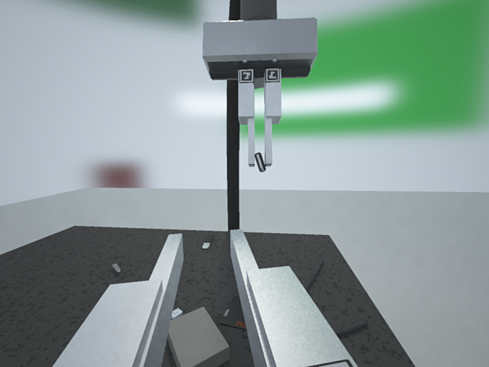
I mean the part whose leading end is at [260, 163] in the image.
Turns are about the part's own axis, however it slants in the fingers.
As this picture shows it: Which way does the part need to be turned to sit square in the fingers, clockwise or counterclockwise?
Clockwise
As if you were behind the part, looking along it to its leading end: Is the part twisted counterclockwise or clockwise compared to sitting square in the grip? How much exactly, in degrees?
Clockwise, 17.7°
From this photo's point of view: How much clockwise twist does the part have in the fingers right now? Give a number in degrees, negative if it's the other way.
-17.7
